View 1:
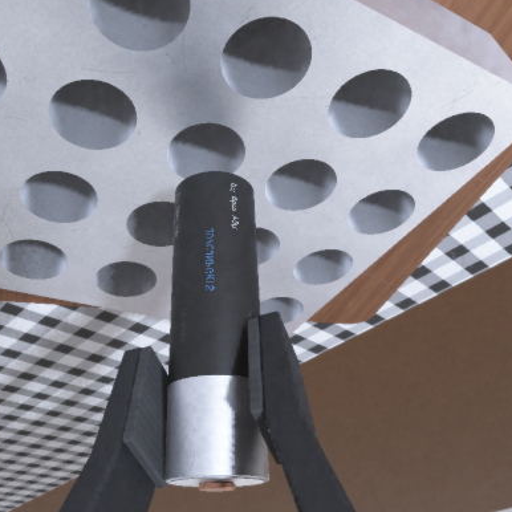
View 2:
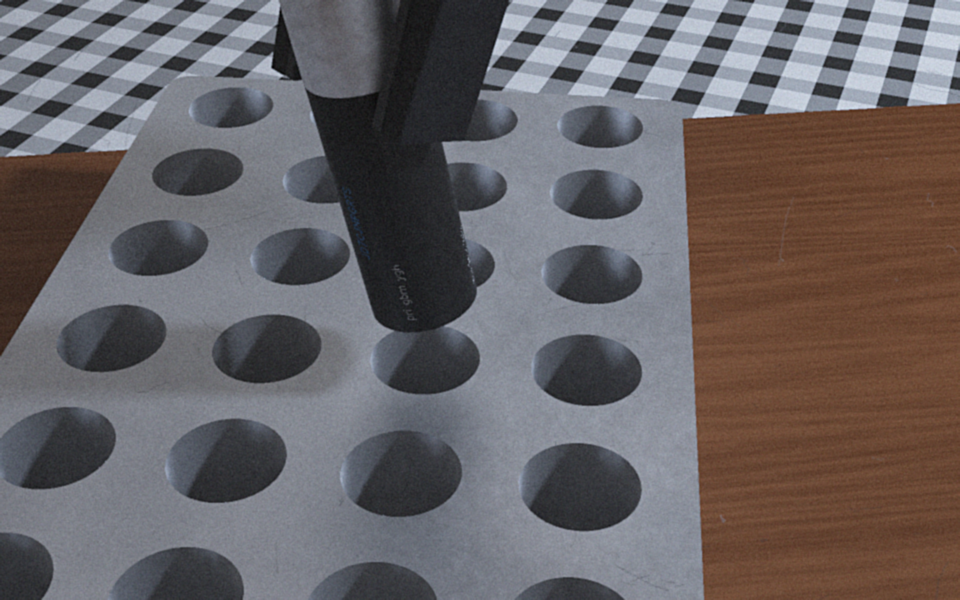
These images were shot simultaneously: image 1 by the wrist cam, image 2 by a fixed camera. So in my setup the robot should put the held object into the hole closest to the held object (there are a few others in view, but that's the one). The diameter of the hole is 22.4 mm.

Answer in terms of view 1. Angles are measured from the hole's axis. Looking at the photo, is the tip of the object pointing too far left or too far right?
It's pointing too far right.

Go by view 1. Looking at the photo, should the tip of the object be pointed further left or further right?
It should be pointed further left.

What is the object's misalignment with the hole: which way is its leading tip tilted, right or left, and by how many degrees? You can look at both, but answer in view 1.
Right, 5 degrees

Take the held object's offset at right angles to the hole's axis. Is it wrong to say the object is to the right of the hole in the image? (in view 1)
No

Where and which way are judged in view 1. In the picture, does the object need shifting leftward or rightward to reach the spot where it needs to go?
It needs shifting leftward.

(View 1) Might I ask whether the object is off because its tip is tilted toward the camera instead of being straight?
Yes

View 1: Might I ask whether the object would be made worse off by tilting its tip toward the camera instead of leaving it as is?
Yes
